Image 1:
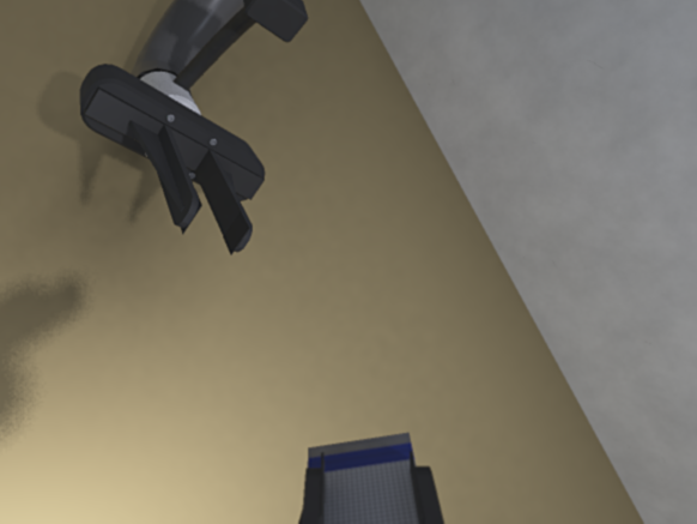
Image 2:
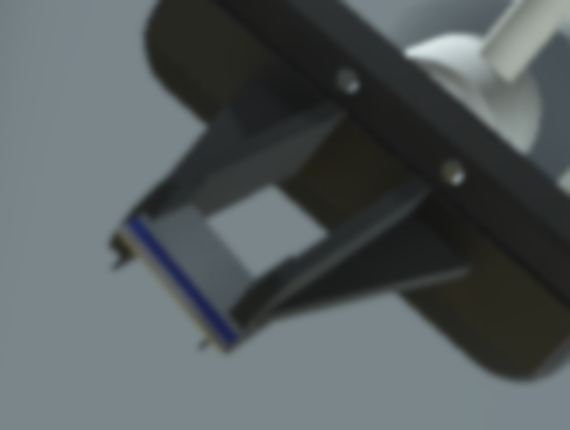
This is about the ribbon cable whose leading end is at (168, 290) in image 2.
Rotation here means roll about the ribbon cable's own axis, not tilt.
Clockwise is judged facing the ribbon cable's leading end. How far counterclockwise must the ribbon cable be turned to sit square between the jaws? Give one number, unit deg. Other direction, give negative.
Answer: +9

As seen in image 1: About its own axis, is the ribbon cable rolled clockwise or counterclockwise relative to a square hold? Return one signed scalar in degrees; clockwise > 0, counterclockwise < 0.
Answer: -9

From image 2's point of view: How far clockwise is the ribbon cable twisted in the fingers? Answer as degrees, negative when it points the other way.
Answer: +9

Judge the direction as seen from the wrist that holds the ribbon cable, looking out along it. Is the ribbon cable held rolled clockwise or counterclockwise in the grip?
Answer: counterclockwise
